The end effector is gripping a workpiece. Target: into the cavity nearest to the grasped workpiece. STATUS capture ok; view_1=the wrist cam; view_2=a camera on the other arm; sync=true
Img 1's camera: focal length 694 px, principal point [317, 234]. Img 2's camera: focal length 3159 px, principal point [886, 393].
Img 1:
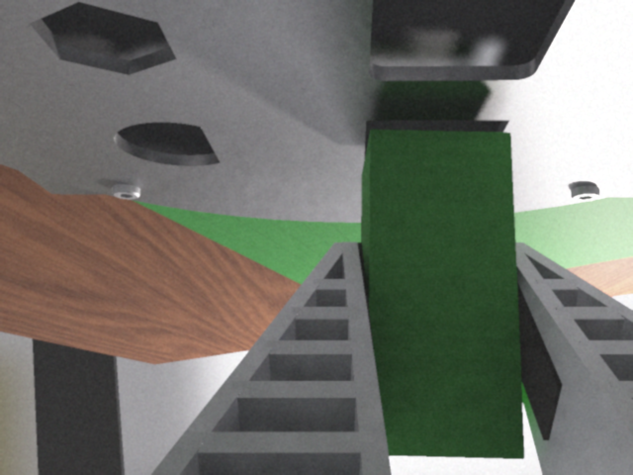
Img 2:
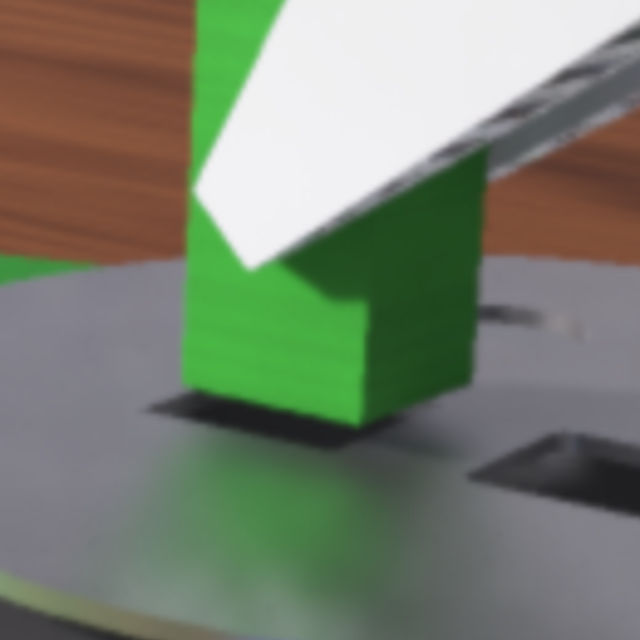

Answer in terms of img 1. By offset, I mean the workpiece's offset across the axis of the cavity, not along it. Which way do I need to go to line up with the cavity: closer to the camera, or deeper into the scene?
Deeper into the scene.
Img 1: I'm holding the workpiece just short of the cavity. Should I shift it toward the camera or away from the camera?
I should shift it away from the camera.
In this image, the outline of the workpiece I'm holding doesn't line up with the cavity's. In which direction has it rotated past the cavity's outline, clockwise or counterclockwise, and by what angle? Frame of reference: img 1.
Clockwise, 2.8°.
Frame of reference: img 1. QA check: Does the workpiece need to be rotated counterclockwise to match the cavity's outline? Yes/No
Yes
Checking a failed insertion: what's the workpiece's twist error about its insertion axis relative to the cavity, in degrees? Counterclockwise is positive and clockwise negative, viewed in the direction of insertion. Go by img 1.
-2.8°
